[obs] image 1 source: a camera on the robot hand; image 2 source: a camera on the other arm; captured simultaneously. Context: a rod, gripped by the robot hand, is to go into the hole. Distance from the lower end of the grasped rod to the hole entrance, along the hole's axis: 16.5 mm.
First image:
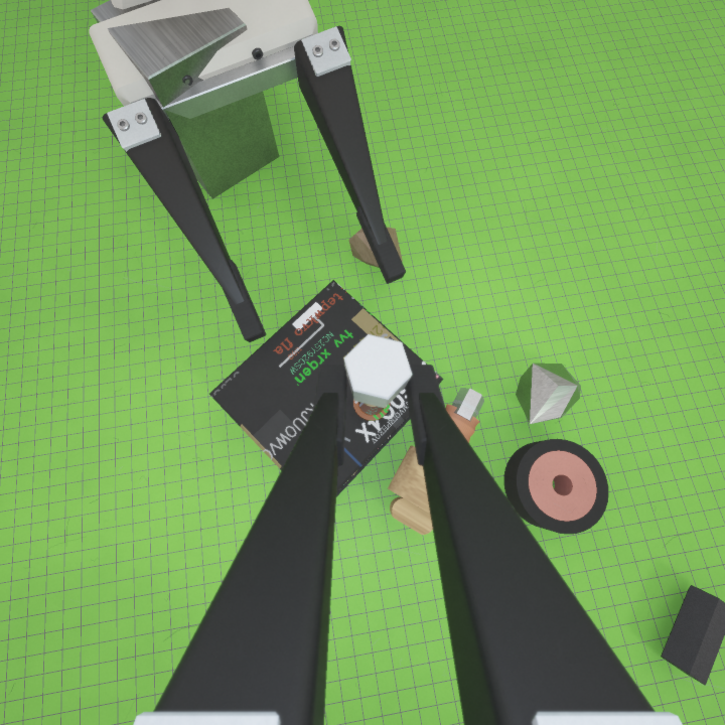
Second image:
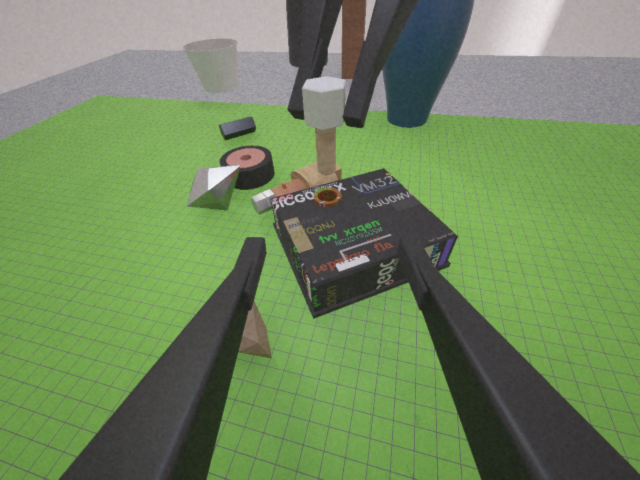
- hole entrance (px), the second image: (327, 195)
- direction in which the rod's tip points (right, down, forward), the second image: [0.04, 0.70, 0.71]
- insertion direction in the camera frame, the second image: [0.04, 0.70, 0.71]
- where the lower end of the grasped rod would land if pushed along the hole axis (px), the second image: (327, 195)
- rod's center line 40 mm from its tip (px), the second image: (324, 96)
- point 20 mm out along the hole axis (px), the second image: (326, 165)
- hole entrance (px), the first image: (371, 401)
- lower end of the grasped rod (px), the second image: (326, 171)
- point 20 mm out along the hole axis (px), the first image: (373, 393)
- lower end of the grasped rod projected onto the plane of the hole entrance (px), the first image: (371, 401)
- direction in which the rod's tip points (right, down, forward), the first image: [0.00, 0.26, 0.97]
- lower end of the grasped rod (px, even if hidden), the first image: (373, 394)
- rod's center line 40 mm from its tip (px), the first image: (377, 370)
